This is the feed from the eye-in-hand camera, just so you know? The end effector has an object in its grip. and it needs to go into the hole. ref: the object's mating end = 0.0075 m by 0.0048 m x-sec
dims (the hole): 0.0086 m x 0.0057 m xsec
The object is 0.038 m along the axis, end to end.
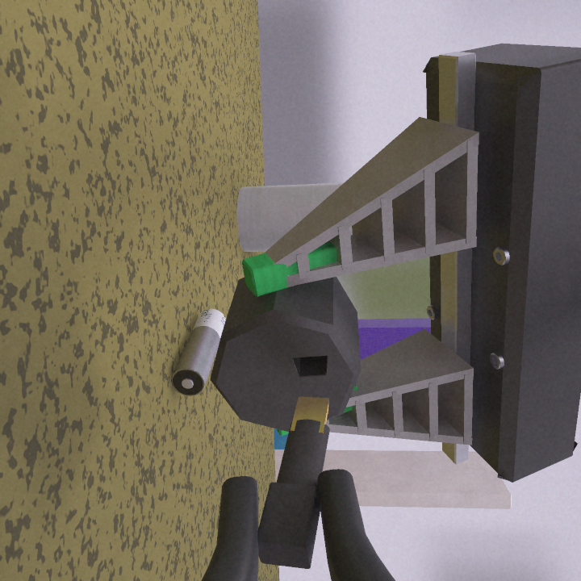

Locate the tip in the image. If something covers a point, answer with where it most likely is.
(315, 403)

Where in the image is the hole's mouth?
(311, 366)

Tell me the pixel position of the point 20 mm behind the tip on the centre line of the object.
(300, 474)

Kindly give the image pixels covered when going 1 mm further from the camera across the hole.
3.3

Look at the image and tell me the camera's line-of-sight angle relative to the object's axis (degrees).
49.5

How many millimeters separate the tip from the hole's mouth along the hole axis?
8.6 mm

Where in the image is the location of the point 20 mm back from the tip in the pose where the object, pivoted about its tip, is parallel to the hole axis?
(312, 465)

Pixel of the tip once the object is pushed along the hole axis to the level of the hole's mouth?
(316, 381)

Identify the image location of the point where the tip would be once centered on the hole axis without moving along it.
(309, 388)

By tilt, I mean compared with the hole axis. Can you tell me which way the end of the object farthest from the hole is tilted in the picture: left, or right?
Left

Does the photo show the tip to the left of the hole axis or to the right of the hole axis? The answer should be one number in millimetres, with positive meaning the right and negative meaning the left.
1.4

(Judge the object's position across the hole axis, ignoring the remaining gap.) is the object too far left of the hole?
no

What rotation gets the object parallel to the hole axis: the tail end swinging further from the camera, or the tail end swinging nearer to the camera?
nearer

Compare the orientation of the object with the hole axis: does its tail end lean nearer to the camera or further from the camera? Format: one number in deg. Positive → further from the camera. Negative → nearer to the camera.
9.8

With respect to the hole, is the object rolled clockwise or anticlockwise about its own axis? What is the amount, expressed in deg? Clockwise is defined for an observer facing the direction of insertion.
0.4° clockwise

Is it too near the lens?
No

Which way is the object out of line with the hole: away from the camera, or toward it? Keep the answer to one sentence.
It is out of line away from the camera.
